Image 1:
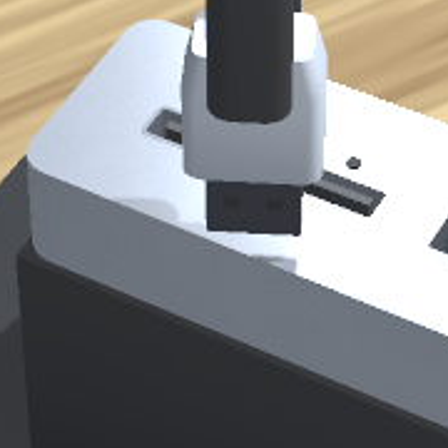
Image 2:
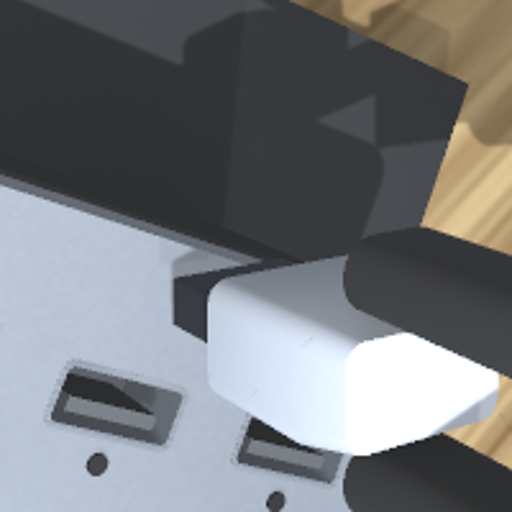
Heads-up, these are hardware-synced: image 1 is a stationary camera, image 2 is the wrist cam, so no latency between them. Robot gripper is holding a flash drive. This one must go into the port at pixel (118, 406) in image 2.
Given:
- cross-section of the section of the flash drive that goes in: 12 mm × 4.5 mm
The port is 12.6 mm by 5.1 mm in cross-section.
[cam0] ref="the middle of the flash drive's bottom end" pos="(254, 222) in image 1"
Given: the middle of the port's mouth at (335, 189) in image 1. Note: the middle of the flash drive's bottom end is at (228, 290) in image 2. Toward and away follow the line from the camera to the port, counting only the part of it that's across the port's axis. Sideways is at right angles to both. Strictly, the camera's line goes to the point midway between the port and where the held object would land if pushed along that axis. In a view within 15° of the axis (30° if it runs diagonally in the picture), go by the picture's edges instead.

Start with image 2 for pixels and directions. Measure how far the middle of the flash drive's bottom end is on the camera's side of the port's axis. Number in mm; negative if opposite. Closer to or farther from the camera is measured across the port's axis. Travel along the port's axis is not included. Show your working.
Image 2: leading end at (228, 290), port at (118, 406)
Image 1: leading end at (254, 222), port at (335, 189)
Let g be the gap along the axis, d the offset away from image 2's camera, and s the offset downward in image 2
s ≈ -14.0 mm
In image 2 it looks 1.9 mm out along the axis: 0.5 g + 0.86 d + 0.09 s = 1.9
In image 1 it looks -10.0 mm across the axis (right is positive): -0.78 d + 0.63 s = -10.0
Solving: g = 3.7 mm, d = 1.5 mm
Answer: -1.5
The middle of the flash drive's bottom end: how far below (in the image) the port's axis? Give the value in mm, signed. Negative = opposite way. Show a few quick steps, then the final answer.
Leading end at (228, 290), port at (118, 406)
Gap along the axis ≈ 3.5 mm
Pushed straight in, it lands at (212, 282)
Its miss has a component of 155.0 px toward the top of the picture
Scale that way ≈ 11.09 px/mm
Offset = 155.0 / 11.09 = 14.0 mm
Answer: -14.0
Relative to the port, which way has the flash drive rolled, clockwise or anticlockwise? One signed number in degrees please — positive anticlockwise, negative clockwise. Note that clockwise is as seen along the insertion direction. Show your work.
Across its leading end, its midline runs from (228, 267) to (228, 313)
Matched to the port, that would run from (237, 267) to (220, 313)
So it's rolled about 24° anticlockwise
Answer: +24
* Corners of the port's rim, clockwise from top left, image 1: (301, 161), (387, 193), (369, 218), (283, 184)
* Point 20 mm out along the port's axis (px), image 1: (339, 77)
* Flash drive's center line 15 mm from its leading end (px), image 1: (254, 138)
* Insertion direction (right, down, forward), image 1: [0.04, 0.73, 0.68]
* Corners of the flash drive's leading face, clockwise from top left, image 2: (171, 277), (282, 257), (282, 302), (171, 325)
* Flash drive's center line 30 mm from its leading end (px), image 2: (407, 374)
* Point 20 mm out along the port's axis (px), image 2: (215, 479)
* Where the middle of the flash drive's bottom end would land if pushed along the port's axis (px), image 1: (254, 241)
